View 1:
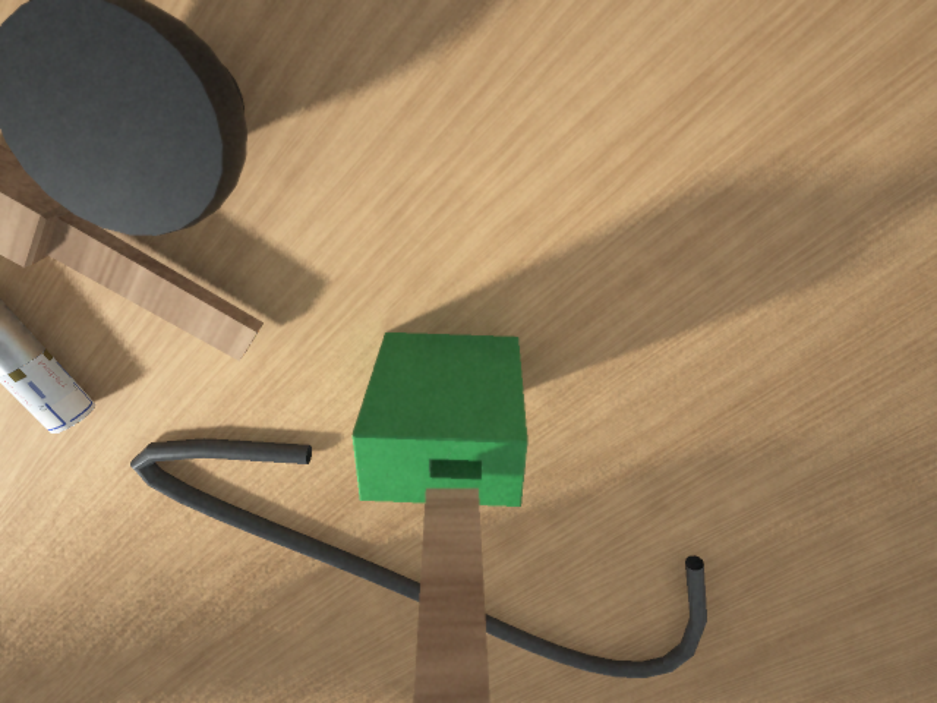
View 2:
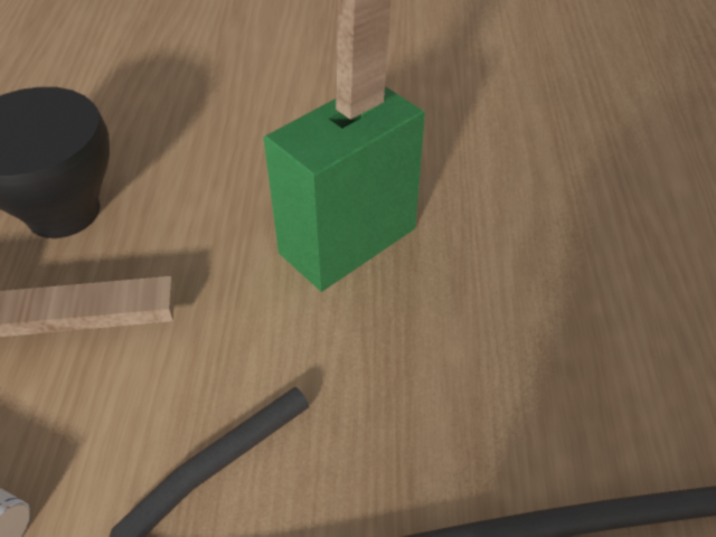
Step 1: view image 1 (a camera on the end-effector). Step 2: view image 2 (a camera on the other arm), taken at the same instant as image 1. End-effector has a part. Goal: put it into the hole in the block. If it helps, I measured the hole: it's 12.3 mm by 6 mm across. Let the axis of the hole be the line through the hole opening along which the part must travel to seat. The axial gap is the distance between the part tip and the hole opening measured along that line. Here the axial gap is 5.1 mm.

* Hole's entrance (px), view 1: (455, 469)
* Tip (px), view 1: (452, 497)
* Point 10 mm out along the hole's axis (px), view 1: (453, 502)
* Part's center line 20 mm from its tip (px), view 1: (452, 573)
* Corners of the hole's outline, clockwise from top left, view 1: (429, 458), (482, 460), (481, 479), (429, 477)
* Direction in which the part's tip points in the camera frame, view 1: [-0.02, -0.53, 0.85]
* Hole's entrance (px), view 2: (352, 114)
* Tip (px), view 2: (360, 105)
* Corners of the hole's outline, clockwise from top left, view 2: (327, 118), (361, 100), (376, 110), (342, 129)
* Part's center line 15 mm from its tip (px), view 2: (362, 54)
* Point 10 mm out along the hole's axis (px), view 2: (351, 83)
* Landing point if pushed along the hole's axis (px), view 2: (360, 121)
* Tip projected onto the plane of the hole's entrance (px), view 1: (453, 480)
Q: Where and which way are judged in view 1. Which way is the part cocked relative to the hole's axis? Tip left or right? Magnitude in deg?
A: 3 deg left
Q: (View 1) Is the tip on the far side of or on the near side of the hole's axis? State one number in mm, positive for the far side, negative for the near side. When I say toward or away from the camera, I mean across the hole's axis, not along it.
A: 3.8
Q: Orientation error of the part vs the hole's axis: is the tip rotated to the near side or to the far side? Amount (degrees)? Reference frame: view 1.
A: 0 deg
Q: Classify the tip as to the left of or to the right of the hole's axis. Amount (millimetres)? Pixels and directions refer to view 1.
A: 0.3 mm left
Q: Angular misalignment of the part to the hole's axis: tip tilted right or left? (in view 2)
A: Left
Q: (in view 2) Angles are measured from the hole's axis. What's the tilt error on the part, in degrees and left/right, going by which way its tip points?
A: 2° left
